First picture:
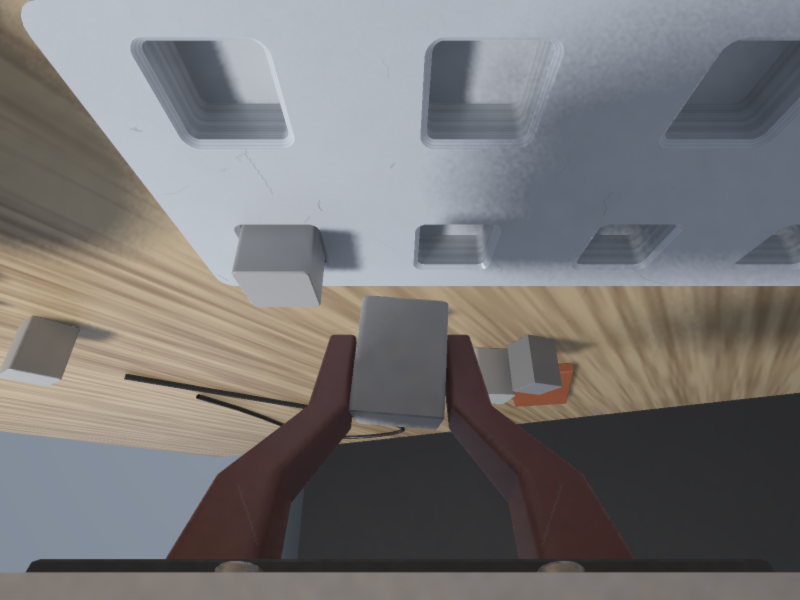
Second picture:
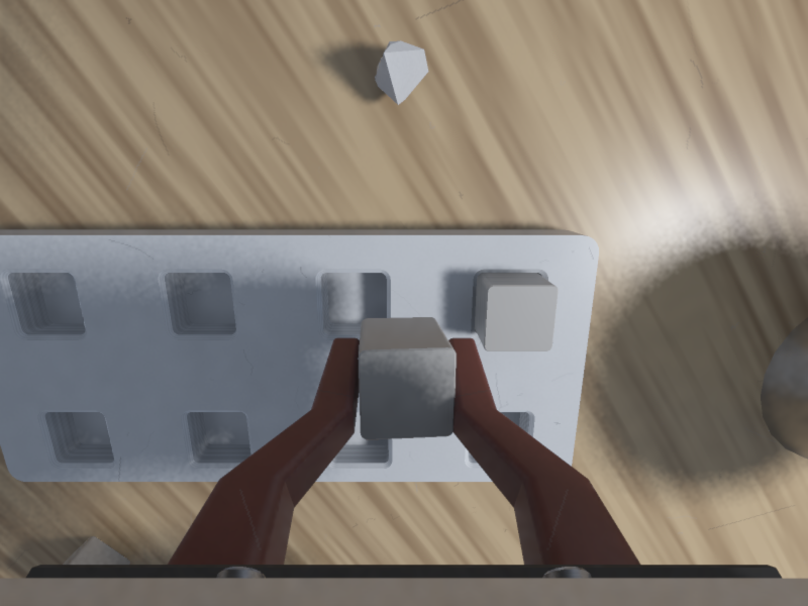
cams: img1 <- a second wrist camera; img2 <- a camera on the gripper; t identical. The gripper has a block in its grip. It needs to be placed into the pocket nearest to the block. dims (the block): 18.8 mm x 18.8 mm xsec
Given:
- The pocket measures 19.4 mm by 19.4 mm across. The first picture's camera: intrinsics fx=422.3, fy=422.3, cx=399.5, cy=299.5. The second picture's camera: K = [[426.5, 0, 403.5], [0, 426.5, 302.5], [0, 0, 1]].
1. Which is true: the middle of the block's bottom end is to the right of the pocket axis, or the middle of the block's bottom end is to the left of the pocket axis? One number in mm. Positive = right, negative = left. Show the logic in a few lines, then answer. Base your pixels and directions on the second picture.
Leading end at [399, 353], pocket at [353, 305]
Gap along the axis ≈ 22.1 mm
Pushed straight in, it lands at [400, 324]
Its miss has a component of 48.9 px right
Scale that way ≈ 3.35 px/mm
Offset = 48.9 / 3.35 = 14.6 mm
Answer: 14.6
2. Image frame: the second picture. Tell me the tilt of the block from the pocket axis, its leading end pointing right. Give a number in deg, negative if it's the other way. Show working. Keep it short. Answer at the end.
Leading end at [399, 353]
20 mm back along its center line: [405, 385]
If it were straight, that would be at [398, 391]
The difference has a component of 6.1 px right
At about 4.84 px/mm, that's 6.1 / 4.84 = 1.3 mm
Its tail end leans asin(1.3 / 20) = 4° that way, so its leading end points left
Answer: -4
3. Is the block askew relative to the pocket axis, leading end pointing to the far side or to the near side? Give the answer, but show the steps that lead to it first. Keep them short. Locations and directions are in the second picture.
If it were straight, the block would be seen about 23° from end-on
It's seen about 19° from end-on
Its tail end leans 23 - 19 = 4° to the near side, so its leading end points to the far side
Answer: far side
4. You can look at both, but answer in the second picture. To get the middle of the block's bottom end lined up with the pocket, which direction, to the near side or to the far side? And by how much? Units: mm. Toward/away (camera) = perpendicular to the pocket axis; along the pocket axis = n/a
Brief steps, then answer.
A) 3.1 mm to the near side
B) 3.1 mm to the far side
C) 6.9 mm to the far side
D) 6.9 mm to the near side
The second picture: leading end at [399, 353], pocket at [353, 305]
The first picture: leading end at [405, 313], pocket at [454, 249]
Let g be the gap along the axis, d the offset away from the second picture's camera, and s the offset to the right in the second picture
s ≈ 14.6 mm
In the second picture it looks 7.1 mm out along the axis: 0.31 g + 0.94 d - 0.18 s = 7.1
In the first picture it looks 14.0 mm out along the axis: 0.83 g - 0.52 d - 0.19 s = 14.0
Solving: g = 22.1 mm, d = 3.1 mm
Answer: A
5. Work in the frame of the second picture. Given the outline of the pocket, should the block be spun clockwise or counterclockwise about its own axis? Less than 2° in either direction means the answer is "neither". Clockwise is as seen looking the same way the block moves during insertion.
neither
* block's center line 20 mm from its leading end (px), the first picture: [398, 399]
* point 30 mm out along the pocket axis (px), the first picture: [462, 353]
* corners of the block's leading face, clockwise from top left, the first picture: [361, 294], [449, 300], [441, 329], [368, 324]
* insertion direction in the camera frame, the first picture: [0.00, -0.89, 0.46]
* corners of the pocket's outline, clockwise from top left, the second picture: [319, 273], [386, 273], [387, 336], [323, 336]
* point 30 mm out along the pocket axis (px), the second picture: [339, 342]
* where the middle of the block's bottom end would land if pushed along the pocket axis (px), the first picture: [404, 236]
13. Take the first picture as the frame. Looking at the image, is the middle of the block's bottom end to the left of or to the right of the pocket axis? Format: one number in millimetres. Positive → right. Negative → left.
-13.1
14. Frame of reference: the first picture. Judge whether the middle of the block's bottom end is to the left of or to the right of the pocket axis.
left
